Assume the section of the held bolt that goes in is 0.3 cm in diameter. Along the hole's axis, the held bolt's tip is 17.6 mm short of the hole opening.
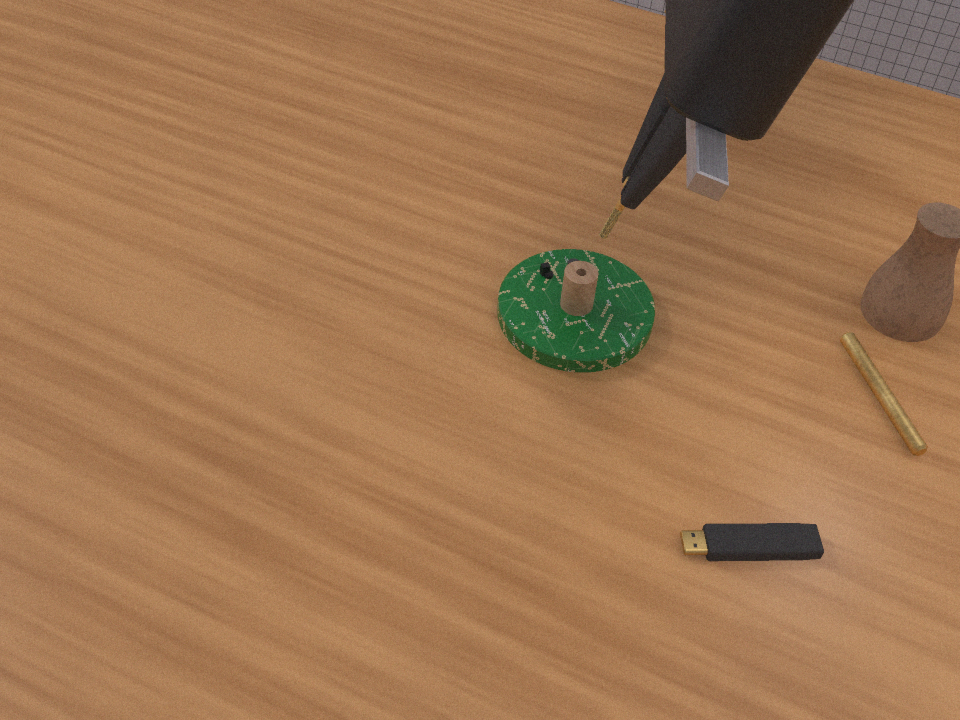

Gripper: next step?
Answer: Swing the held bolt's tail end 17.2° to the left and 5.4° toward the viewer, pivoting on its bottom. Shift the held bolt 5.2 mm to the left. Then push it straight in.
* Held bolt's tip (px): (602, 236)
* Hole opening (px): (581, 272)
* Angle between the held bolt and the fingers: 0.0°
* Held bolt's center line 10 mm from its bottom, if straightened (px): (606, 213)
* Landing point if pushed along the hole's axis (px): (596, 274)
